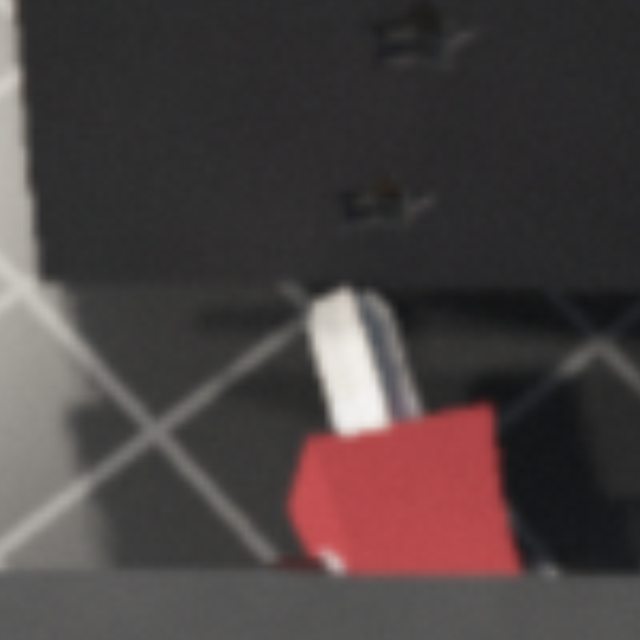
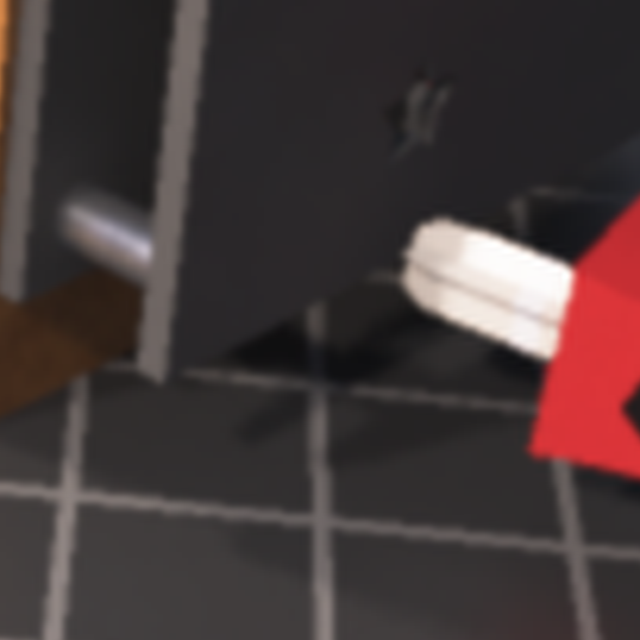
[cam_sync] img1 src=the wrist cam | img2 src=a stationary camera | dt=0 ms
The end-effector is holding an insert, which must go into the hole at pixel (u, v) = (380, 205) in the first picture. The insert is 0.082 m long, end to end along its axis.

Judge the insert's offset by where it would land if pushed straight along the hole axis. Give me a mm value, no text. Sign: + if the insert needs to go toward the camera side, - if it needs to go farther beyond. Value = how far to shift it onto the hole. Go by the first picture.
9.4
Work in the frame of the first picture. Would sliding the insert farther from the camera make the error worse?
Yes
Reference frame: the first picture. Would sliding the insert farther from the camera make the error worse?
Yes
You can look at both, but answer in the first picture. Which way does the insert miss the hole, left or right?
left
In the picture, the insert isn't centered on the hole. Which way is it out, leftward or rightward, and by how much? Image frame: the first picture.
Leftward, 3.6 mm
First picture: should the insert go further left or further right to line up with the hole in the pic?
further right
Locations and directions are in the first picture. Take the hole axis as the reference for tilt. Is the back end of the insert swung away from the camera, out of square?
Yes
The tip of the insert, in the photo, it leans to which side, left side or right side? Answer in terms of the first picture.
left
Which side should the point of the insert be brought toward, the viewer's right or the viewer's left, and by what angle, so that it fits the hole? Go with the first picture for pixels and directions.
The viewer's right, 12°
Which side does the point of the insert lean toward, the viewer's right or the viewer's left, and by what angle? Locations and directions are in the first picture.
The viewer's left, 12°
